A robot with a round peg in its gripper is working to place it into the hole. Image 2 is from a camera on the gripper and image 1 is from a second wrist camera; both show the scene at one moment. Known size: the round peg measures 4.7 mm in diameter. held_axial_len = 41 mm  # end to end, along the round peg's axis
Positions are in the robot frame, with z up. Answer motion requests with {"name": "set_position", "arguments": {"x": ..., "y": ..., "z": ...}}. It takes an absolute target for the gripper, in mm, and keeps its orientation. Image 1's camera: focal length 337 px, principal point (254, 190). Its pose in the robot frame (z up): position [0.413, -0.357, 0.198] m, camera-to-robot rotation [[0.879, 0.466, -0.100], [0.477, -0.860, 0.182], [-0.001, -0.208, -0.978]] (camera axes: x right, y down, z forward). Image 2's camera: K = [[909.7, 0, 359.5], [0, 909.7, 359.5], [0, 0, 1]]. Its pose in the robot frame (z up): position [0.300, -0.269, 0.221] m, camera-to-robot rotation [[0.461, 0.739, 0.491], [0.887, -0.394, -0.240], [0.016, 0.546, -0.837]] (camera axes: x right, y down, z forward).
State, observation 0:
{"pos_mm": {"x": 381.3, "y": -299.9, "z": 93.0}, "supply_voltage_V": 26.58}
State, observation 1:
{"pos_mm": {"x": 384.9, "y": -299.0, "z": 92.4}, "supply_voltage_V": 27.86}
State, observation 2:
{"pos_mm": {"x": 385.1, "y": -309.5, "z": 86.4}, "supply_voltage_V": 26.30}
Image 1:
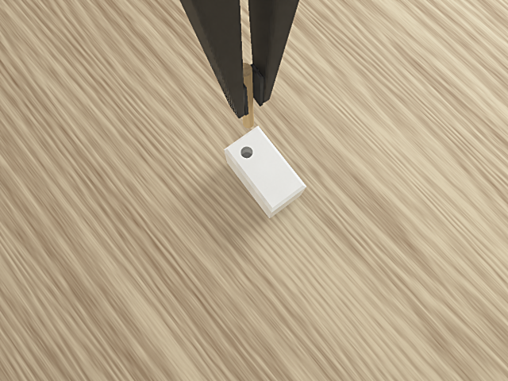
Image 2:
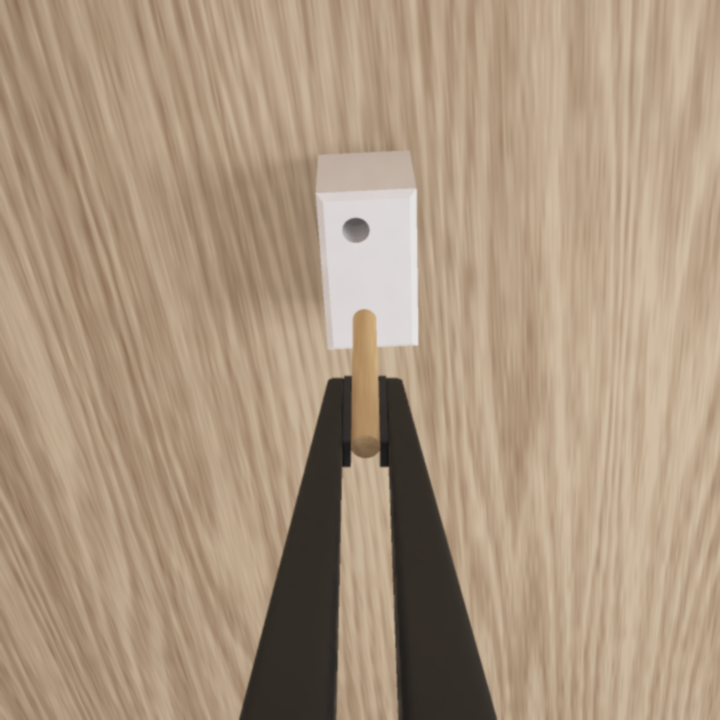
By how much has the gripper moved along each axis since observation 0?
{"x": 3.8, "y": -9.6, "z": -6.6}
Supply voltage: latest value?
26.30 V
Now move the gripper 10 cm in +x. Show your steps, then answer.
Now at {"x": 385.1, "y": -309.5, "z": 86.4}
Move by {"x": 100.0, "y": 0.0, "z": 0.0}
x: 385.1 + 100.0 = 485.1
y: -309.5 + 0.0 = -309.5
z: 86.4 + 0.0 = 86.4
So: {"name": "set_position", "arguments": {"x": 485.1, "y": -309.5, "z": 86.4}}
